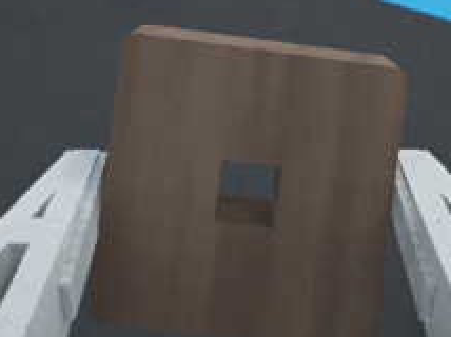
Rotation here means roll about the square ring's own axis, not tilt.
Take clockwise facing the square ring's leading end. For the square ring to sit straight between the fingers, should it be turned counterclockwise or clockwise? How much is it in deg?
clockwise, 8°
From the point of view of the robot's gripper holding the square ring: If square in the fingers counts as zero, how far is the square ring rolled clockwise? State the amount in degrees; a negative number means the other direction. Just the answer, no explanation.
8
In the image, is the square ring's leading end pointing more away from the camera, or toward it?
away
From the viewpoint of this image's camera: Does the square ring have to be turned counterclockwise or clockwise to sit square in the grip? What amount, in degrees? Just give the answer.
counterclockwise, 8°
